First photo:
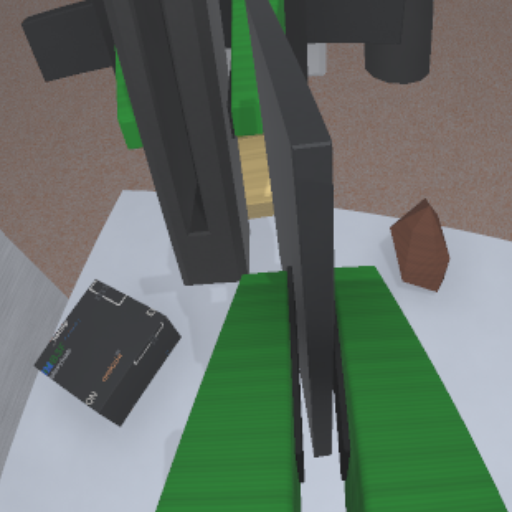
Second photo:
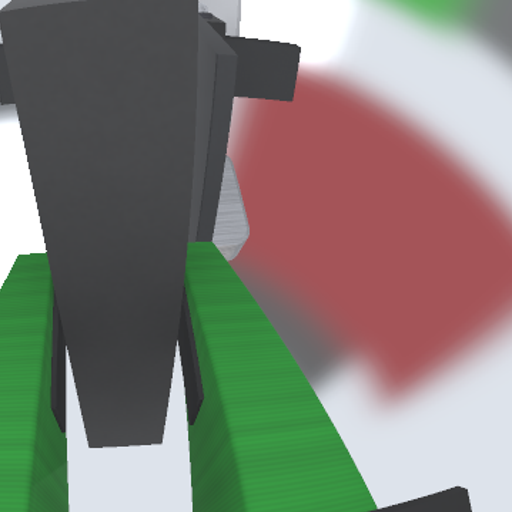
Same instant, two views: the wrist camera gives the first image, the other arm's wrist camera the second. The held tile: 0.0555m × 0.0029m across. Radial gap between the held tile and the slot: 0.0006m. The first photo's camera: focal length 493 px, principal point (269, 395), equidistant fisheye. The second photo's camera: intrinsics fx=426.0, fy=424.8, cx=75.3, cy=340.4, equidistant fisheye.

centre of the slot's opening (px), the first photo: (170, 113)
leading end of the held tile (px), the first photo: (273, 143)
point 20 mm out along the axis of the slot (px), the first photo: (151, 179)
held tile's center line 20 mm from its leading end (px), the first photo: (289, 212)
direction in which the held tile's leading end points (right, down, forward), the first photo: [-0.11, -0.86, 0.49]
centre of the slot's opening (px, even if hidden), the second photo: (110, 261)
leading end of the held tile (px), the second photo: (207, 219)
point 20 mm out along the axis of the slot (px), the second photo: (105, 198)
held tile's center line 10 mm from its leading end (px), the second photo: (200, 187)
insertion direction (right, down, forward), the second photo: [-0.01, 0.79, -0.61]
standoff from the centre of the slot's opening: 0 mm
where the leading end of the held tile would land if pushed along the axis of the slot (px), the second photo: (208, 220)
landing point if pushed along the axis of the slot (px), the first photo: (273, 142)
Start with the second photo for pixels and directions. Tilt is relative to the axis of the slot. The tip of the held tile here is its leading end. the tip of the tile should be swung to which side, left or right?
right
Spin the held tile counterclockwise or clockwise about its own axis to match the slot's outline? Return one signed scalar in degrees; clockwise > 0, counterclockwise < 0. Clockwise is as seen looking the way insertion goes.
2
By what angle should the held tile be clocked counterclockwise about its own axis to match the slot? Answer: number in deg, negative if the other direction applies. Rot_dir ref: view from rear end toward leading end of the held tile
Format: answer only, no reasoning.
-2
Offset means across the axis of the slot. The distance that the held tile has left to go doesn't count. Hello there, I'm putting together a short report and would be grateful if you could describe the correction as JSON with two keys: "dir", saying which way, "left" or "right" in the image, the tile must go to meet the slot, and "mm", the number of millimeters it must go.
{"dir": "left", "mm": 18}
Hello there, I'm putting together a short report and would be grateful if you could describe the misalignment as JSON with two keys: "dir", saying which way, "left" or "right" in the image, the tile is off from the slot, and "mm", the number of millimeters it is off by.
{"dir": "right", "mm": 18}
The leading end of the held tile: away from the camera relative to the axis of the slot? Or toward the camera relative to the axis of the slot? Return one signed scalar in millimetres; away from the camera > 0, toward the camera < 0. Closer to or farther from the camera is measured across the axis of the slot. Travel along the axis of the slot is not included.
-5
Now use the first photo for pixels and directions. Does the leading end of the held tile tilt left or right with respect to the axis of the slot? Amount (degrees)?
left, 5 degrees
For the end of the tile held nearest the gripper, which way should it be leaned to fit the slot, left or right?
left
